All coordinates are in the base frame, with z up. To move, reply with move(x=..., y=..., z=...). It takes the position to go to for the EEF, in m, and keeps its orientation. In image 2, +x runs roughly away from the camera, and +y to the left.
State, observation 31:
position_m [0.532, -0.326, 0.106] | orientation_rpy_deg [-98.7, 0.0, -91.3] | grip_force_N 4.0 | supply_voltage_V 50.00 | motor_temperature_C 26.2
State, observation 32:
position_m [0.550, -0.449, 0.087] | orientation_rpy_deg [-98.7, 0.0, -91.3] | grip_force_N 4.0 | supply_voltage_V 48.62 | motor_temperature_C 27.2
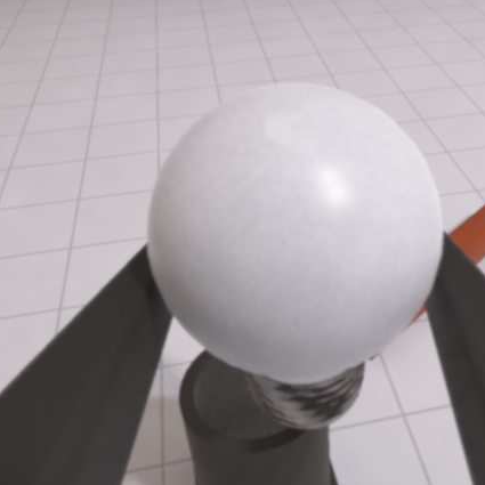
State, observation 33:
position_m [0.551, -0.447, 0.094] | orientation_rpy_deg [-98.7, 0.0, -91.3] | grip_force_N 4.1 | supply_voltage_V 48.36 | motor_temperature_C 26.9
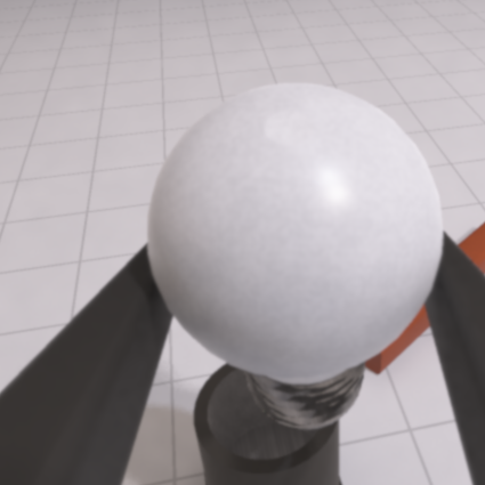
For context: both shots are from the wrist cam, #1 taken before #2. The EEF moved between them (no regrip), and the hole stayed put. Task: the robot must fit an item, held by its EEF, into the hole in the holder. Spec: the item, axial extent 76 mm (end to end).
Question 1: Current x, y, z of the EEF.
[0.551, -0.447, 0.094]
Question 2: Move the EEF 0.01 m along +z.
move(x=0.551, y=-0.447, z=0.104)
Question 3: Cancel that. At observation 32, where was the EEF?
[0.550, -0.449, 0.087]
